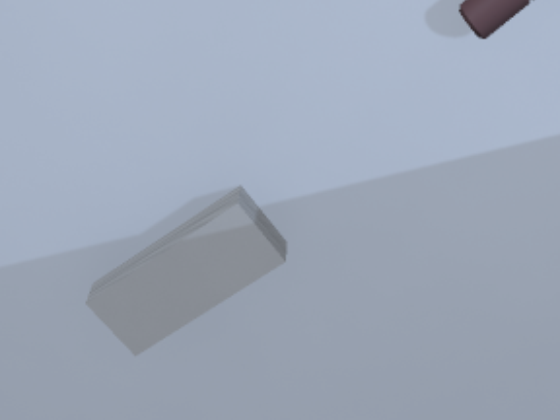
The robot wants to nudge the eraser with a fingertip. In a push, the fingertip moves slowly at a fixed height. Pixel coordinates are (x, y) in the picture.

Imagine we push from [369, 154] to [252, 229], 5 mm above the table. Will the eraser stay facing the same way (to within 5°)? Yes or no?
Yes

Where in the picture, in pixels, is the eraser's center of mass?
[186, 272]

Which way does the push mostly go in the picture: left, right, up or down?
left
